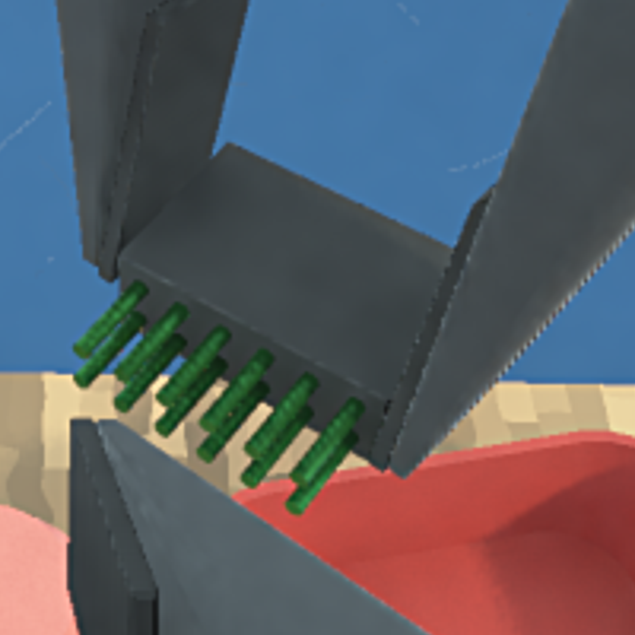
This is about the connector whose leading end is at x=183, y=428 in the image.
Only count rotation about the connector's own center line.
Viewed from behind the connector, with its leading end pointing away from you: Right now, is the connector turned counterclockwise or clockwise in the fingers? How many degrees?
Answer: Clockwise, 4 deg
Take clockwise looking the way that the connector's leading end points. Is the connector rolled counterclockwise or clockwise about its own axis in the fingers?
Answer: Clockwise
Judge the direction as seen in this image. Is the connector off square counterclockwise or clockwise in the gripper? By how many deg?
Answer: Counterclockwise, 4 deg
